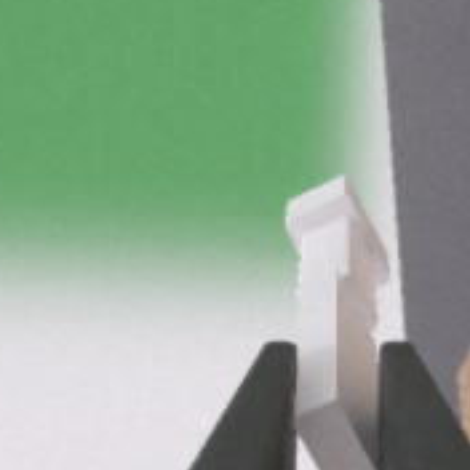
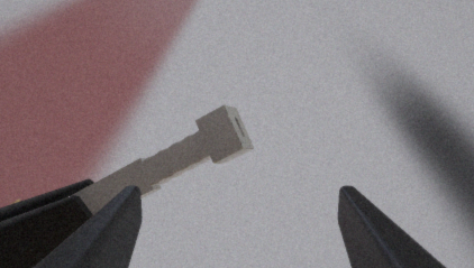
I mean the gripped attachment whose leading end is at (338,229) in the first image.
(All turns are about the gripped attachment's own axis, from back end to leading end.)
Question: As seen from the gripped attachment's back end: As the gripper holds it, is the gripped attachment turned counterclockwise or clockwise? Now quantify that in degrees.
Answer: counterclockwise, 26°
